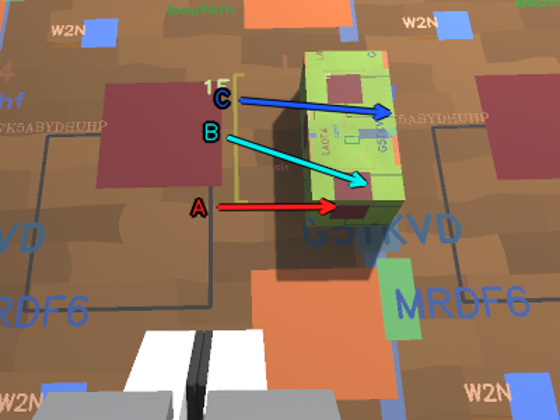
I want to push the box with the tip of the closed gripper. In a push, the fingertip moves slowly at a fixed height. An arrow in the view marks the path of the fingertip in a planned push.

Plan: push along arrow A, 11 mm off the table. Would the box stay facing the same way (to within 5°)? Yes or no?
No

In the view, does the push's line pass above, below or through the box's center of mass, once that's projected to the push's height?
Below it

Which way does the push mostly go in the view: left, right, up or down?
right

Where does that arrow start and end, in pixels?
From (219, 207) to (333, 206)
